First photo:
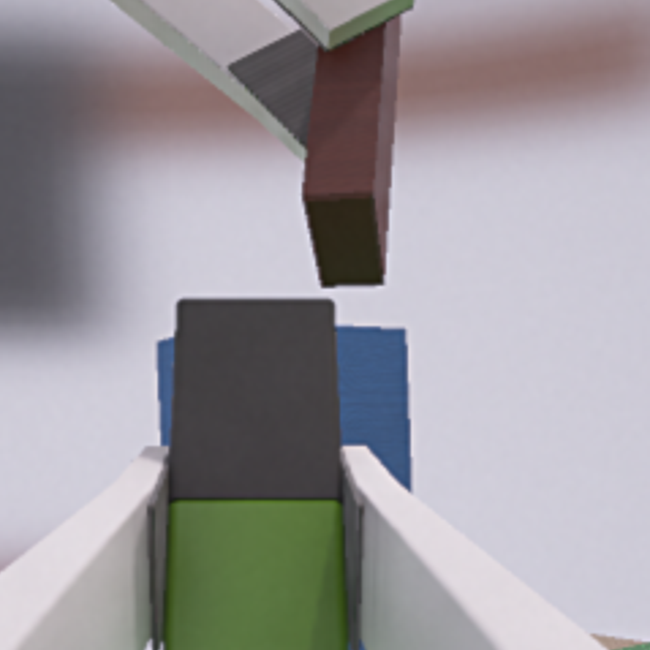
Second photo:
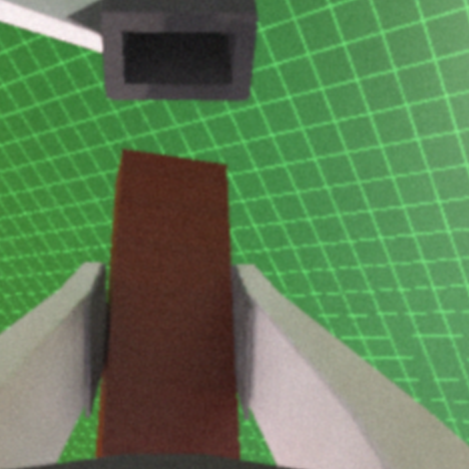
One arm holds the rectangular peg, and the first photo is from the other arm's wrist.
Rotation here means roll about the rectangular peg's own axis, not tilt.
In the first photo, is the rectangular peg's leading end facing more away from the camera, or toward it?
toward
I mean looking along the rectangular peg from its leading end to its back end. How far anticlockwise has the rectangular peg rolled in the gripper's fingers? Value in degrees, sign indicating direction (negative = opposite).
11
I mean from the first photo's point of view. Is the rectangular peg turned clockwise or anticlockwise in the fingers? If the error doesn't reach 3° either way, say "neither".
anticlockwise
